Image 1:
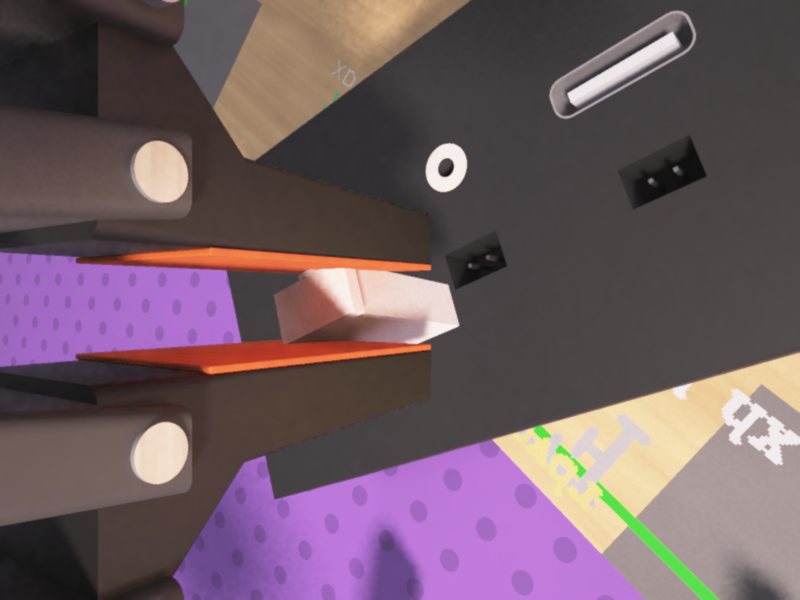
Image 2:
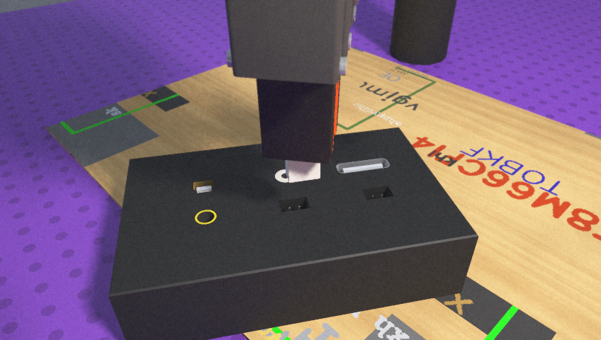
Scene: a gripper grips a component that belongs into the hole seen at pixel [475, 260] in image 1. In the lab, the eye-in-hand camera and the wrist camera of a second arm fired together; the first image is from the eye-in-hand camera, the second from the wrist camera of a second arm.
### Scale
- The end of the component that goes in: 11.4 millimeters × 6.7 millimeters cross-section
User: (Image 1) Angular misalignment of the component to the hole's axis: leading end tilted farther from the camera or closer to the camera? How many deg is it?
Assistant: closer, 1 degree

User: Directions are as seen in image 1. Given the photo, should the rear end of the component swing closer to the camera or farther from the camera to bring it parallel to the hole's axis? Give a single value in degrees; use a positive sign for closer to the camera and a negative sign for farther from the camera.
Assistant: 1

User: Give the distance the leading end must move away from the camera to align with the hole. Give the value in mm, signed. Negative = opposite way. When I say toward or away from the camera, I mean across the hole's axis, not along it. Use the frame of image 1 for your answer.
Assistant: 6.6

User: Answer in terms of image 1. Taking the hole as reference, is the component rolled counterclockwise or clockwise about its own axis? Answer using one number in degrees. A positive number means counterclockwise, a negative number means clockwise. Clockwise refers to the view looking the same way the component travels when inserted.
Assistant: 1

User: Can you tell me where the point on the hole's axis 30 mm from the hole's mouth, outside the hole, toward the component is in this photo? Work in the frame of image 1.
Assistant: (377, 242)

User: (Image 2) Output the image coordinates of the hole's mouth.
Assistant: (294, 204)

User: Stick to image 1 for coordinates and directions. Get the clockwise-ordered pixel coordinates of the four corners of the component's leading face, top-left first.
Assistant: (393, 311), (449, 285), (460, 325), (403, 350)

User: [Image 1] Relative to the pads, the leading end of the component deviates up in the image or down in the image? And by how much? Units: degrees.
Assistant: down, 6 degrees

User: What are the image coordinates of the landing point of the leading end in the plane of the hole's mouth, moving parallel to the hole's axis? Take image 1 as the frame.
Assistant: (498, 321)

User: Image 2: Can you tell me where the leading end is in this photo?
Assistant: (302, 176)

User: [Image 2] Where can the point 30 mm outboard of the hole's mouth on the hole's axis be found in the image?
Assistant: (293, 144)

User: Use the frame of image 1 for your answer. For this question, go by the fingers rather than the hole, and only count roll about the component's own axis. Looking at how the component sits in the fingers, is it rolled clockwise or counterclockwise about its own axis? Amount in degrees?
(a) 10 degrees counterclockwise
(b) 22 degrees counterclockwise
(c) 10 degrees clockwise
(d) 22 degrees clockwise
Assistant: b

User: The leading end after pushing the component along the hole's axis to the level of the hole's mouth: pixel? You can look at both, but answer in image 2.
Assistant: (302, 224)

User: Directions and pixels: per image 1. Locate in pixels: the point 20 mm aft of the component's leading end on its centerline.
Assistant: (338, 306)

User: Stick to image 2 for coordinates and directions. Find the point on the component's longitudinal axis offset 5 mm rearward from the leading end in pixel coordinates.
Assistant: (302, 164)

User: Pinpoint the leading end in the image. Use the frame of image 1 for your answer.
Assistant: (425, 318)

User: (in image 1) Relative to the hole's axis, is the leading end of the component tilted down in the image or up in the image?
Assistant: down

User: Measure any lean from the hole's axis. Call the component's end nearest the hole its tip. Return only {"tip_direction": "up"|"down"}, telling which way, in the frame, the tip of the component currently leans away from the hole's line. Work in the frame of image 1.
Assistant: {"tip_direction": "down"}

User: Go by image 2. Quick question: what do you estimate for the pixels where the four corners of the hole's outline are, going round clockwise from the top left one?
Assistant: (278, 200), (306, 196), (310, 208), (281, 212)
